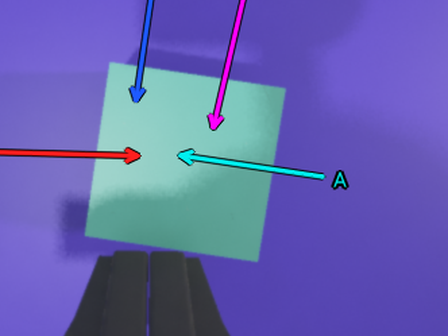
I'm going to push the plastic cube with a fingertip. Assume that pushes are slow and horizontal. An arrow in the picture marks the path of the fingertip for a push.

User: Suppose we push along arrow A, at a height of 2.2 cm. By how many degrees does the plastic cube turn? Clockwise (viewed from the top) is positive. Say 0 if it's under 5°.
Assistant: 0
